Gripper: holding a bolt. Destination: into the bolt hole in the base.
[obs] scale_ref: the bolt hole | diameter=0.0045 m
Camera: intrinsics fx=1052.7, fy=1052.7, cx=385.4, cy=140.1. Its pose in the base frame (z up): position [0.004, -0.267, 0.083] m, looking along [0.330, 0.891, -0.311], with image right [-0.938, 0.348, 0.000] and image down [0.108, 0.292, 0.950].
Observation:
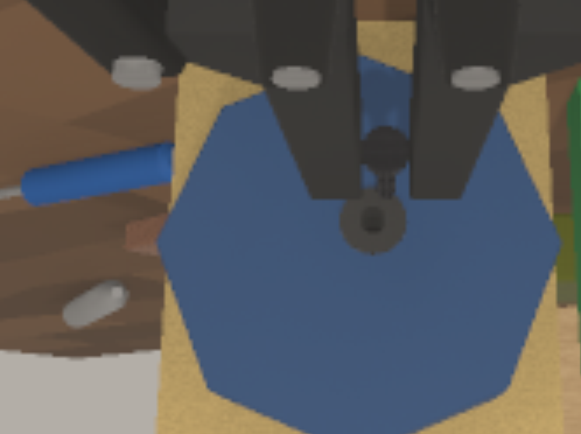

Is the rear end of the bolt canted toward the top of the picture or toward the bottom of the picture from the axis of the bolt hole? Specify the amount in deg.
Down, 0.3°
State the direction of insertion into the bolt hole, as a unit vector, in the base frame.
[0.35, 0.94, 0.00]
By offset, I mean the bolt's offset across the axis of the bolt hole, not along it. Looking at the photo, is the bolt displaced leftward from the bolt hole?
No
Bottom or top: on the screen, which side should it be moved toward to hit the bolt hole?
bottom
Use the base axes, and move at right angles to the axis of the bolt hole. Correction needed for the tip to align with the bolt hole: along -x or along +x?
+x
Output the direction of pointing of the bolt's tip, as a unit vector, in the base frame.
[0.35, 0.94, 0.00]
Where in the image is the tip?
(385, 190)
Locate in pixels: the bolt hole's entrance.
(373, 219)
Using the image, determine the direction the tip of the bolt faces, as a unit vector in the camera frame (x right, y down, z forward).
[0.00, 0.31, 0.95]
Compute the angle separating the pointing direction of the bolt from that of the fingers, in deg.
0.0°
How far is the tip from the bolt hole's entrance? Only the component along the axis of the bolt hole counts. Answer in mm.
Hard to tell from nearly end-on: probably 0 to 16 mm. A look from the side would settle it.
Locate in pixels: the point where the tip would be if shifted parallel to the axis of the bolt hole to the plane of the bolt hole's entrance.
(385, 192)
